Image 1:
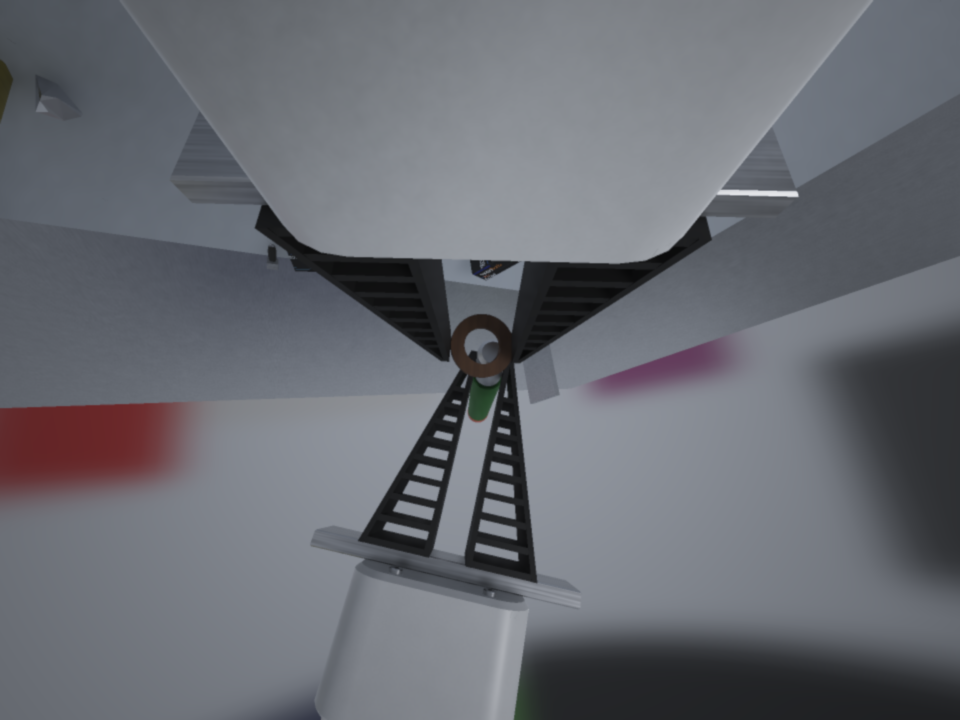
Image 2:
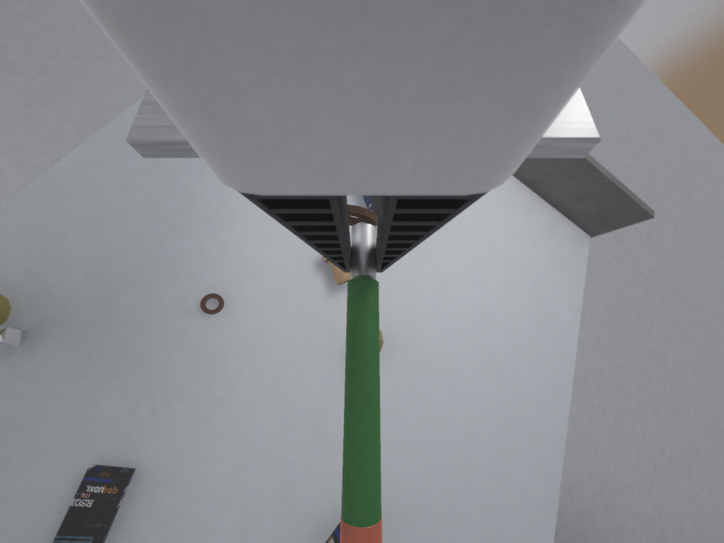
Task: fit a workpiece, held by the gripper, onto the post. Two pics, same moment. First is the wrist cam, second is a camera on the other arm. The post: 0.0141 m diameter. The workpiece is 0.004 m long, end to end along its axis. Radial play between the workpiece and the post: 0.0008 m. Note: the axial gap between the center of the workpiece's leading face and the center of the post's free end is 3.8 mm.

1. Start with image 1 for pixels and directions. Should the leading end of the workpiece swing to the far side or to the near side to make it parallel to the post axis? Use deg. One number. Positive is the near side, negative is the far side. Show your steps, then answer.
Leading end at (481, 346)
10 mm back along its center line: (485, 343)
If it were straight, that would be at (482, 337)
The difference has a component of 4.9 px to the near side
At about 2.27 px/mm, that's 4.9 / 2.27 = 2.2 mm
Its rear end leans asin(2.2 / 10) = 13° that way, so its leading end points to the far side
=> 13
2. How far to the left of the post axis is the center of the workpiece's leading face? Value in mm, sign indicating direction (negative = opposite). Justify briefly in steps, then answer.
Leading end at (481, 346), post at (493, 352)
Gap along the axis ≈ 3.8 mm
Pushed straight on, it lands at (480, 349)
Its miss has a component of 13.1 px left
Scale that way ≈ 2.25 px/mm
Offset = 13.1 / 2.25 = 5.8 mm
=> 5.8
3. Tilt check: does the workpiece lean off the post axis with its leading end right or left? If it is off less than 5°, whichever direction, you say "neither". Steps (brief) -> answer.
Leading end at (481, 346)
10 mm back along its center line: (485, 343)
If it were straight, that would be at (482, 337)
The difference has a component of 4.1 px right
At about 2.45 px/mm, that's 4.1 / 2.45 = 1.7 mm
Its rear end leans asin(1.7 / 10) = 10° that way, so its leading end points left
=> left
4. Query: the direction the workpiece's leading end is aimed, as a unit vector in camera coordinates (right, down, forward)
[-0.18, 0.09, 0.98]
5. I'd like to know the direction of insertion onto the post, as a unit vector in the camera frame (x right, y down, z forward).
[-0.06, 0.33, 0.94]
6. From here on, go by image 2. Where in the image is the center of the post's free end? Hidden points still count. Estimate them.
(363, 226)
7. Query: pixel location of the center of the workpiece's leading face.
(353, 220)
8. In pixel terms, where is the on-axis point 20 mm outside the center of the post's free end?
(363, 196)
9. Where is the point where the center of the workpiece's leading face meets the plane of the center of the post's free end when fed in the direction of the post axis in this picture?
(353, 226)
